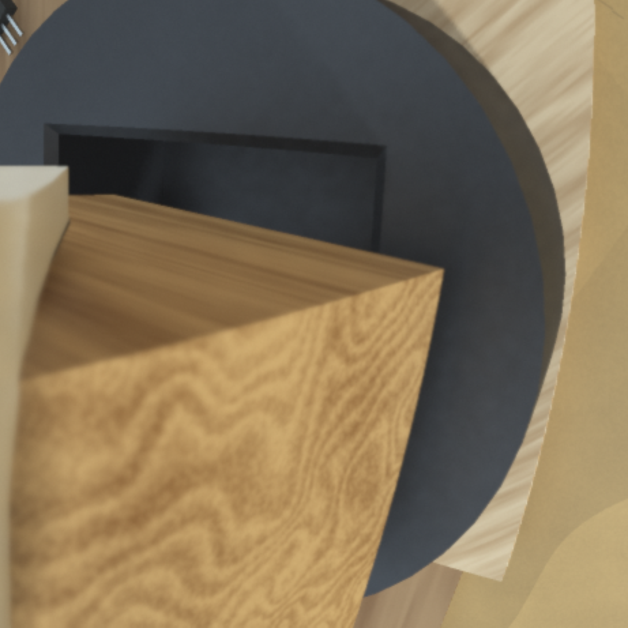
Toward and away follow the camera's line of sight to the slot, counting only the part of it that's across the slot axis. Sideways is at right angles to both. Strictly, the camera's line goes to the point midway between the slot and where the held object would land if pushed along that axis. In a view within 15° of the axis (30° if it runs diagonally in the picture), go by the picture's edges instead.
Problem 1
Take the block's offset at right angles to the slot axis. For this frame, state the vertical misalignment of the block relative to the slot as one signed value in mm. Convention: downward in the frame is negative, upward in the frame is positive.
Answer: -15 mm
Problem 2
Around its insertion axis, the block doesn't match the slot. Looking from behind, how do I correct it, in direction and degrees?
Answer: Counter-clockwise by 2°
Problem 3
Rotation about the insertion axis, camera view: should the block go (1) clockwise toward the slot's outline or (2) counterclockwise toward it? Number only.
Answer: 2
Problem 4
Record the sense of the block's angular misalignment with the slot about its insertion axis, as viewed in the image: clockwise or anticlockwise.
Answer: clockwise
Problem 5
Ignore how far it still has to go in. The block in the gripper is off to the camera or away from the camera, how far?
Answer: To the camera, 6 mm.
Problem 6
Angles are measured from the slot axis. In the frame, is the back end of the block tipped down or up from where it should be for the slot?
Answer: up
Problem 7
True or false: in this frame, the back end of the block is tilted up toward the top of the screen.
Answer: True
